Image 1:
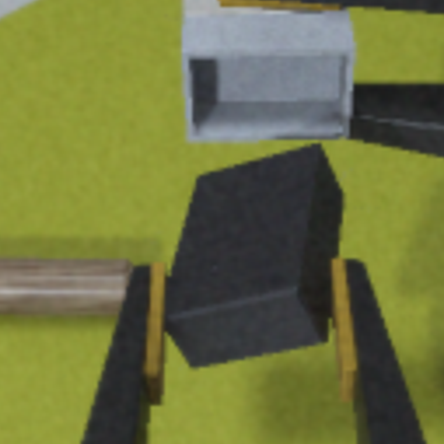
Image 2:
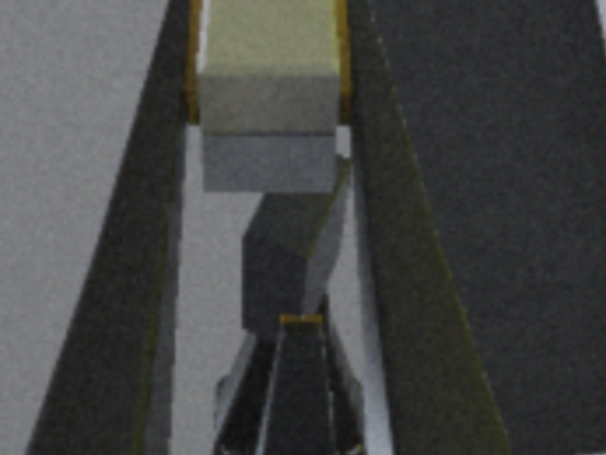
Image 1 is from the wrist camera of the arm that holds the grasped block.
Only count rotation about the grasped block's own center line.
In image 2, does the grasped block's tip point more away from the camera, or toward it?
toward

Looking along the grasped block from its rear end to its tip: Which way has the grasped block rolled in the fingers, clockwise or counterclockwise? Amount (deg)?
counterclockwise, 23°

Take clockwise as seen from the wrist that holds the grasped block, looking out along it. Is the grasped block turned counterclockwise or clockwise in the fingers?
counterclockwise

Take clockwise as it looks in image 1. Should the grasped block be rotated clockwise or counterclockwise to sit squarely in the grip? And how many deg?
clockwise, 23°

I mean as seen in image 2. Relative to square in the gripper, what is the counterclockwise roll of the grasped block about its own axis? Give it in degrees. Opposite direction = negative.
-23
